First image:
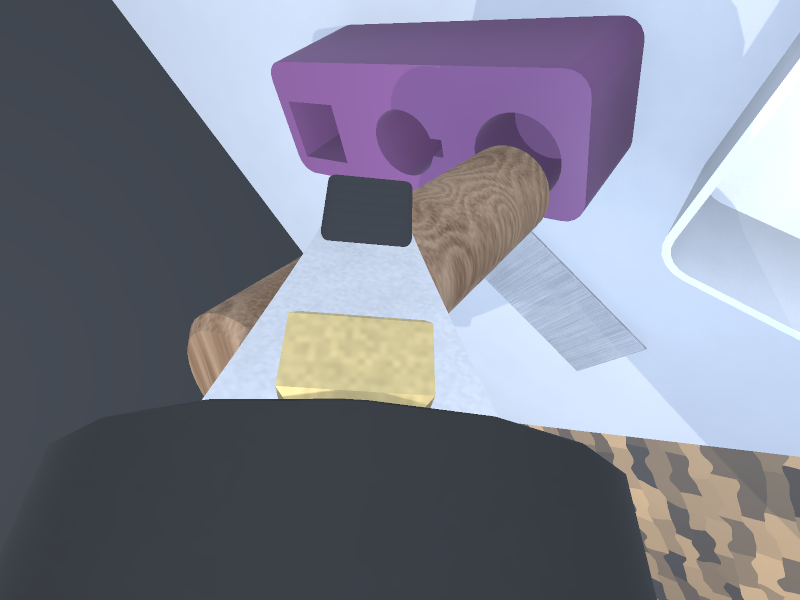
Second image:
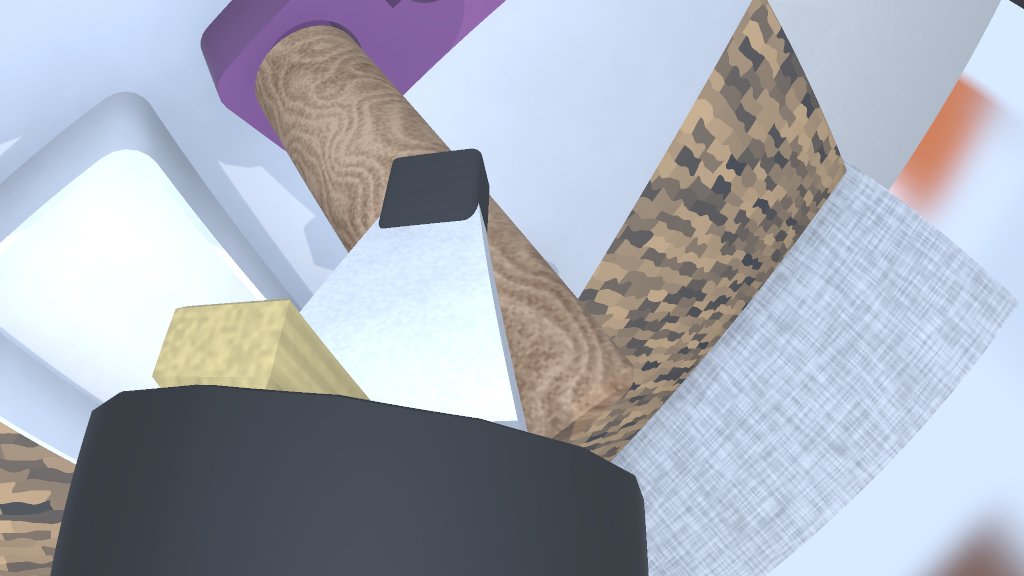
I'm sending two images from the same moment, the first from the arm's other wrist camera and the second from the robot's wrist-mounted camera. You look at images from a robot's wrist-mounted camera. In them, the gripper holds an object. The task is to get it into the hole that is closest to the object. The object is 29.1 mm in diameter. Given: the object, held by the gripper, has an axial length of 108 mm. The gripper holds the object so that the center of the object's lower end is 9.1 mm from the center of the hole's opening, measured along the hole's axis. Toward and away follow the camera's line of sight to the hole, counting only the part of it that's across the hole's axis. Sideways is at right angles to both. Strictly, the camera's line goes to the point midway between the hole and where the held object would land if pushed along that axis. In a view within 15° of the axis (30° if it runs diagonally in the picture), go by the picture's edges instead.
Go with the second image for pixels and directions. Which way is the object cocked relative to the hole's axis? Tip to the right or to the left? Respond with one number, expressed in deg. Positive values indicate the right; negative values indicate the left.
-3
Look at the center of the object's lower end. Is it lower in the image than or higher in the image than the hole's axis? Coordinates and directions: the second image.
higher
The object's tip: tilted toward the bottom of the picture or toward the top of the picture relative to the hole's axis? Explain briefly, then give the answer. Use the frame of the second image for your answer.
Tip at (305, 71)
50 mm back along its center line: (396, 196)
If it were straight, that would be at (378, 160)
The difference has a component of 45.0 px toward the bottom of the picture
At about 4.06 px/mm, that's 45.0 / 4.06 = 11.1 mm
Its rear end leans asin(11.1 / 50) = 13° that way, so its tip points toward the top of the picture
Final answer: up
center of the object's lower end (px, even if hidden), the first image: (506, 190)
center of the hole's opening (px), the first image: (515, 158)
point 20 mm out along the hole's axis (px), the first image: (485, 190)
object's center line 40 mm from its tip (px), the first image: (444, 238)
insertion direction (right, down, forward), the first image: [0.58, -0.62, 0.53]
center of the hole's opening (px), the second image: (313, 71)
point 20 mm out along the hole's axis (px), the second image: (336, 97)
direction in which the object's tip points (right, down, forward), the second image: [-0.58, -0.73, 0.35]
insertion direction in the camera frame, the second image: [-0.55, -0.63, 0.55]
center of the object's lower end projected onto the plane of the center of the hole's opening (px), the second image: (296, 60)
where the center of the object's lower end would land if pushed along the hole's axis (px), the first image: (519, 176)
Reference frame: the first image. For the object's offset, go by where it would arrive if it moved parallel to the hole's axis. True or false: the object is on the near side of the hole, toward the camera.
False
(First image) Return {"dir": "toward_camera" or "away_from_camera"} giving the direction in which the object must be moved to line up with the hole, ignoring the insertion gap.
{"dir": "toward_camera"}
